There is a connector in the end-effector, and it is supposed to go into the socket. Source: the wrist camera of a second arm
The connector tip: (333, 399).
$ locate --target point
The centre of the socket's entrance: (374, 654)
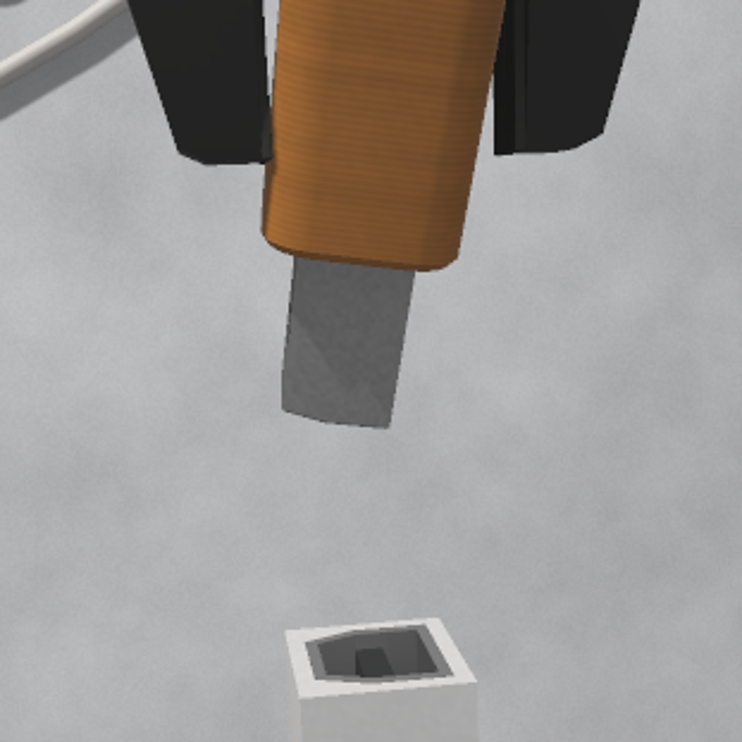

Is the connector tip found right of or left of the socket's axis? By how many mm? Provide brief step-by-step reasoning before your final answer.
Tip at (333, 399), socket at (374, 654)
Gap along the axis ≈ 19.5 mm
Pushed straight in, it lands at (344, 657)
Its miss has a component of 30.4 px left
Scale that way ≈ 13.31 px/mm
Offset = 30.4 / 13.31 = 2.3 mm
So: Left, 2.3 mm

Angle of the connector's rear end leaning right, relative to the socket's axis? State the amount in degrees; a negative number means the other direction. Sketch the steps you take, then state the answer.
Tip at (333, 399)
20 mm back along its center line: (373, 100)
If it were straight, that would be at (320, 91)
The difference has a component of 52.3 px right
At about 15.99 px/mm, that's 52.3 / 15.99 = 3.3 mm
Its rear end leans asin(3.3 / 20) = 9° that way, so its tip points left
So: +9

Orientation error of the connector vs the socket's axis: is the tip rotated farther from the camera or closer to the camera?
Farther

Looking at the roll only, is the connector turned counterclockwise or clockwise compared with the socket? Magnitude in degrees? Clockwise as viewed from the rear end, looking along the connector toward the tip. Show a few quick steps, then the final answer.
Across its tip, its midline runs from (281, 394) to (384, 404)
Matched to the socket, that would run from (281, 396) to (384, 402)
So it's rolled about 4° clockwise
So: Clockwise, 4°

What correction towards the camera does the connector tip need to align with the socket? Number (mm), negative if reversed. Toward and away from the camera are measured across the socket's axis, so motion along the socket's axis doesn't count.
-0.4
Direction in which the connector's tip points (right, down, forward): [-0.14, 0.83, 0.54]
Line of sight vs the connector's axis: 64°
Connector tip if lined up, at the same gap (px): (365, 397)
